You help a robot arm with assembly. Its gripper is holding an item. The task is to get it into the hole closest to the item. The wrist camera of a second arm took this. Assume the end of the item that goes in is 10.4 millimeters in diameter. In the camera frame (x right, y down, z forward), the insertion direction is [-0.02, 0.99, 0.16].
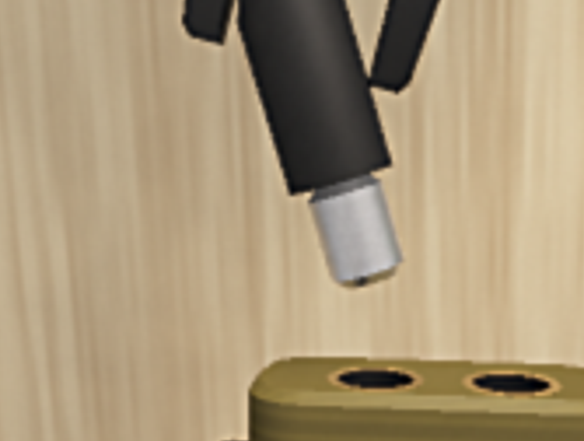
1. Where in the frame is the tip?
(371, 280)

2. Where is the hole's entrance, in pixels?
(375, 379)

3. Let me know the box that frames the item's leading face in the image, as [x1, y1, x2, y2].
[345, 272, 396, 289]

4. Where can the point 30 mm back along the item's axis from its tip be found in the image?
(306, 61)

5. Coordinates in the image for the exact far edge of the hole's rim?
(375, 369)

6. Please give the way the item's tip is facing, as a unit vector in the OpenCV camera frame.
[0.28, 0.95, 0.16]

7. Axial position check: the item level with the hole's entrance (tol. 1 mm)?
no

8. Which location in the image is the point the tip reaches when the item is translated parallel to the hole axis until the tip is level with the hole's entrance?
(368, 382)

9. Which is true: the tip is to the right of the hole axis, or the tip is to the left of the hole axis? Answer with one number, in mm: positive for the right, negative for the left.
-1

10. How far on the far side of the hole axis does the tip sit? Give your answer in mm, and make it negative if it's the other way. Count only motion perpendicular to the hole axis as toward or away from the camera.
-2

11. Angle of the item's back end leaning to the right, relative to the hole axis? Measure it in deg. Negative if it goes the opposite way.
-18

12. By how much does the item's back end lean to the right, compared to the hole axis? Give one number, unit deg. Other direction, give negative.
-18

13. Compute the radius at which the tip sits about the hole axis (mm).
2 mm
